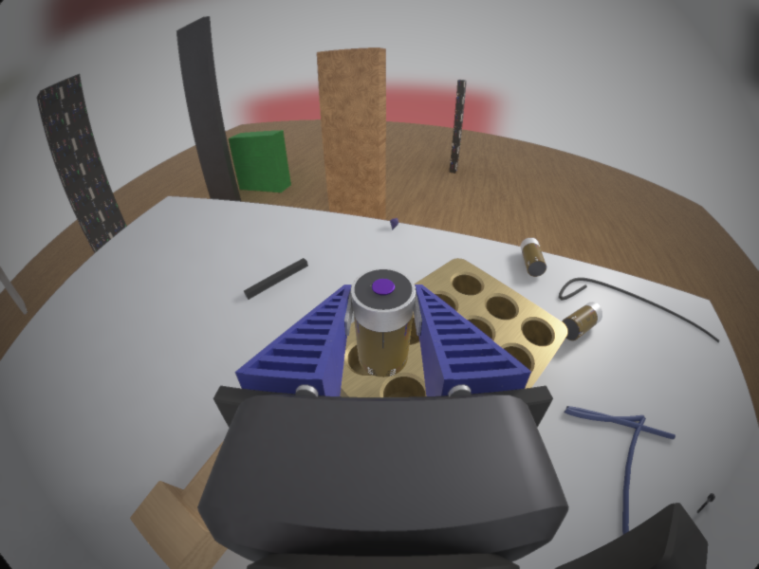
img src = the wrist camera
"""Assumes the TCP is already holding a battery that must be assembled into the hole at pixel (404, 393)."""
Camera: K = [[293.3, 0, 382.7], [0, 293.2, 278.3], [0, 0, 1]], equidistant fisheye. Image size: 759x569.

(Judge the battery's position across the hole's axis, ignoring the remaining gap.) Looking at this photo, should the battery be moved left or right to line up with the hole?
It should be moved right.
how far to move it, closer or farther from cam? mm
closer, 2 mm
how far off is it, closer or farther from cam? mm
farther, 2 mm
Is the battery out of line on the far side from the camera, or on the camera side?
On the far side from the camera, 2 mm.
